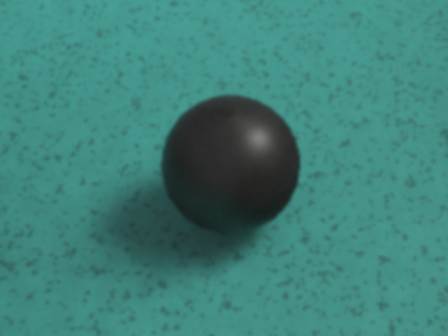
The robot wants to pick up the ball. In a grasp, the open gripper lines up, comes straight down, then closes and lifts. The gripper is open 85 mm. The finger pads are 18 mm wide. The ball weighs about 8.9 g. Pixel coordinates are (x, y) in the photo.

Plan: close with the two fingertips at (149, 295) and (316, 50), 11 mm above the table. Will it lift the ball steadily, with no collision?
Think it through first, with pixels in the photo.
Way in: clear.
The fingers overlap it by 20 mm from their tips.
Width at the pads: 30 mm
Once gripped, the pads press on it head-on.
Weight: about 8.9 g
Center of mass: (230, 164), 1 mm horizontally from the middle of where it's gripped
The pads can hold that.
Answer: Yes.
